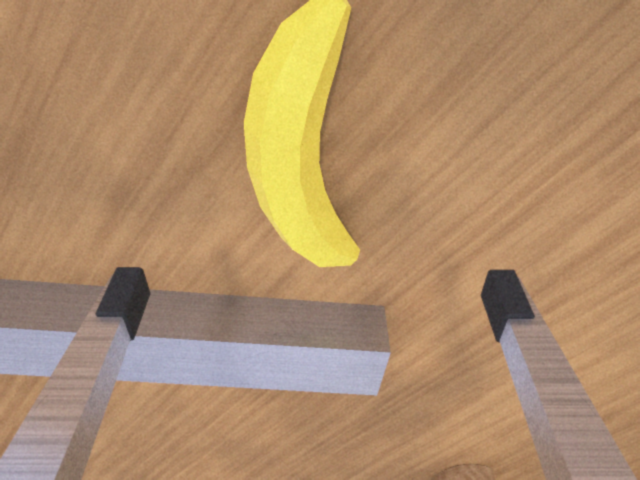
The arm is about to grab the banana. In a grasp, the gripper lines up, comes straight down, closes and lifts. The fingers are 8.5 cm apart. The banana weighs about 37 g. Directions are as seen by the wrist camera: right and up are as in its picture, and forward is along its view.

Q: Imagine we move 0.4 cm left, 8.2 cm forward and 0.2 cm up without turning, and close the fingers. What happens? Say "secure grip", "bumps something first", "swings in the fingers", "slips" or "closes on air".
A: slips

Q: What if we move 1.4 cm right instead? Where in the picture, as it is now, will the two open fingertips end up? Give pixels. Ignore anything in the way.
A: (201, 280) and (536, 282)

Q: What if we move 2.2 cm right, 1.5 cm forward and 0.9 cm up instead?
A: (242, 243) and (543, 245)

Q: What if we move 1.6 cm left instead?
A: (83, 280) and (419, 282)
